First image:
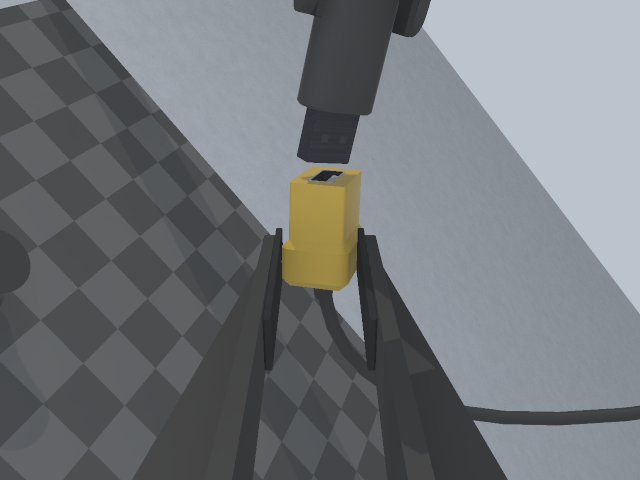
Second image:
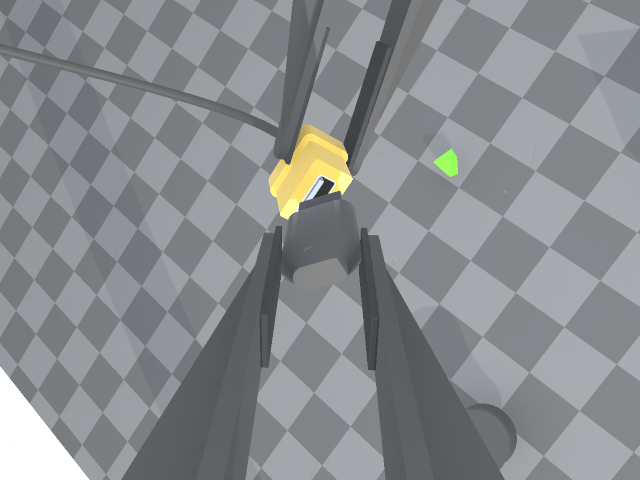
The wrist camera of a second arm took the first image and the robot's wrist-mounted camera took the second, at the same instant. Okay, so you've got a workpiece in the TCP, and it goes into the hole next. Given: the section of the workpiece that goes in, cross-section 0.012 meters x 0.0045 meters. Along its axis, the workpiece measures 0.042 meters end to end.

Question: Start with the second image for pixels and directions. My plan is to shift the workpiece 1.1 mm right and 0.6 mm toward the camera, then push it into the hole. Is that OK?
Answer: Not yet. That move goes the wrong way. Tilt the workpiece's tail end 7° right and 9° away from the camera, pivoting on its tip. Turn it 40° counterclockwise, as seen from its tail end. Shift the workpiece 1.1 mm left and 0.6 mm toward the camera. Then guide it straight in.
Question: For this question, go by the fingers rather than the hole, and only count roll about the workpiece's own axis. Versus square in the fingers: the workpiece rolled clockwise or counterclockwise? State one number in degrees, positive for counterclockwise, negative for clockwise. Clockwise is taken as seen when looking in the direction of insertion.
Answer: 19
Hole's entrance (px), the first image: [327, 175]
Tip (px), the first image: [322, 160]
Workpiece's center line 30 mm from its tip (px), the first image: [353, 25]
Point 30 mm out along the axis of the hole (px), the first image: [332, 39]
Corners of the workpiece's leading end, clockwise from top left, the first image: [295, 156], [337, 158], [348, 164], [306, 162]
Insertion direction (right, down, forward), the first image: [-0.03, 0.95, 0.30]
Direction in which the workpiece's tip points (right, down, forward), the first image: [-0.22, 0.91, 0.35]
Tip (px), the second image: [322, 203]
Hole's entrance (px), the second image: [316, 196]
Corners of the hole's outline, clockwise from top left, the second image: [320, 175], [335, 183], [311, 217], [297, 210]
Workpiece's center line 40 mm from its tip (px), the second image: [320, 269]
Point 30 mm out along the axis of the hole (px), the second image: [333, 253]
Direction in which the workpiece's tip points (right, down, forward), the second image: [0.01, -0.42, 0.91]
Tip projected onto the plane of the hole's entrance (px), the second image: [320, 197]
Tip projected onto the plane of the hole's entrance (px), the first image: [322, 175]
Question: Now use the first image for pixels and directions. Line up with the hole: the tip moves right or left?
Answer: Right
